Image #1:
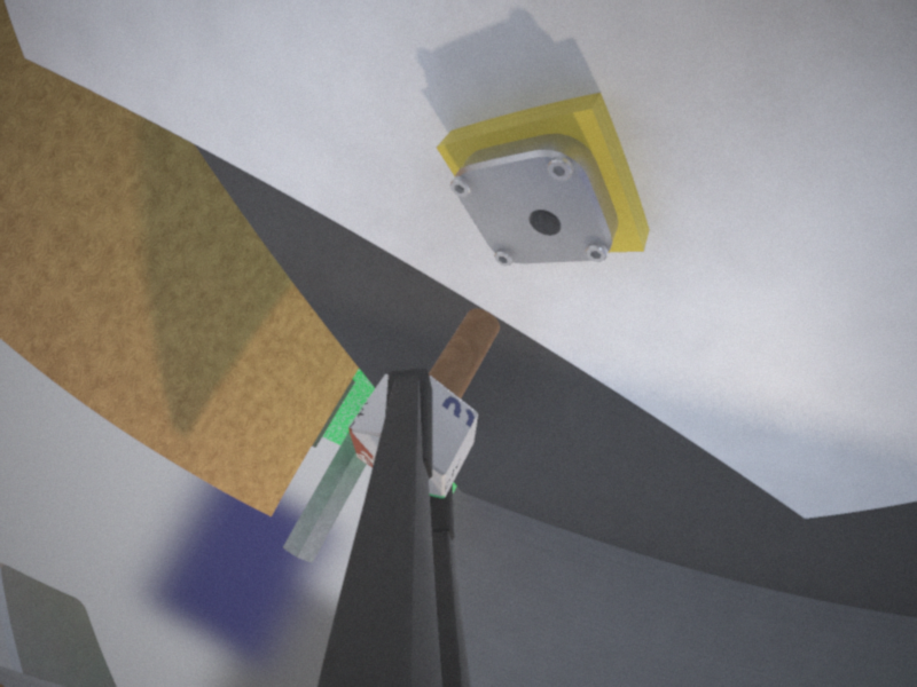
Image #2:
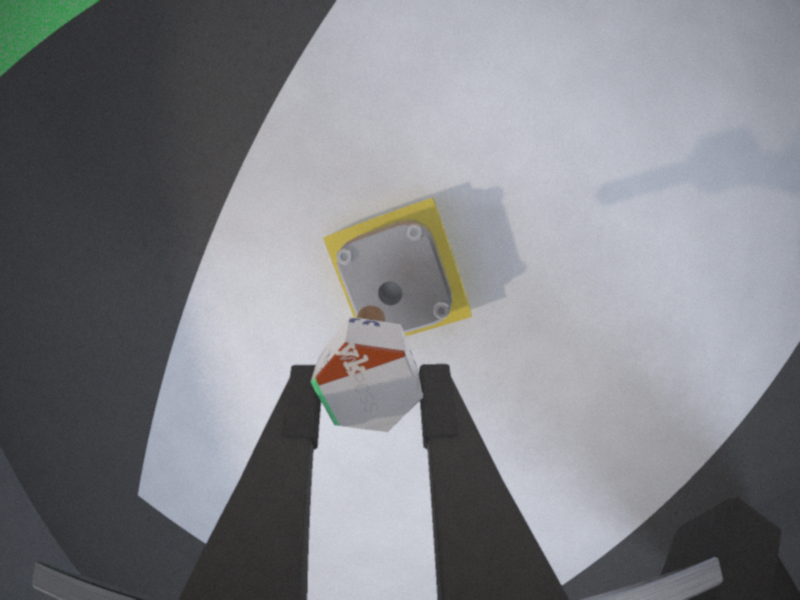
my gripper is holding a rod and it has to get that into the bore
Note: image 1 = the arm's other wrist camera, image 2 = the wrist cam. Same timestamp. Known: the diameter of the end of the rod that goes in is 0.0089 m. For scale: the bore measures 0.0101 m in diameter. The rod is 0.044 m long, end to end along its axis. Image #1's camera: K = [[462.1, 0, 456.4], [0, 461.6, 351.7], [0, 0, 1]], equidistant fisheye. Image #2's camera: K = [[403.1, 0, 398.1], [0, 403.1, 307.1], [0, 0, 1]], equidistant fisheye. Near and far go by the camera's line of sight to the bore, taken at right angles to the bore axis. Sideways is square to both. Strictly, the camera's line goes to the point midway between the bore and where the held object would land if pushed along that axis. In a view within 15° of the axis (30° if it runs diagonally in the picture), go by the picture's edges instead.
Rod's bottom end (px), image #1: (484, 320)
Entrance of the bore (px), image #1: (545, 222)
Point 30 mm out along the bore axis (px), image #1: (507, 297)
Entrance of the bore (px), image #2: (390, 293)
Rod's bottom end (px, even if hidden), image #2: (371, 317)
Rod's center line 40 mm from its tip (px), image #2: (367, 381)
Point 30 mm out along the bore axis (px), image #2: (376, 317)
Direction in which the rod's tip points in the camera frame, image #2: [-0.04, -0.33, 0.94]
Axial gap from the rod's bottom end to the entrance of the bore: 39 mm
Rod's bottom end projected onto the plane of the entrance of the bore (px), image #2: (390, 287)
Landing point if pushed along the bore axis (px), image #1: (536, 220)
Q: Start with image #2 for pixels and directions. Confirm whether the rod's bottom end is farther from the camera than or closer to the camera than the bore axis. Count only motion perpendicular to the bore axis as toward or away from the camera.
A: Closer
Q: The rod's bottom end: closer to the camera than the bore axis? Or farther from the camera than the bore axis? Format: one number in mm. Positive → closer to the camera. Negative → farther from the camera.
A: 2
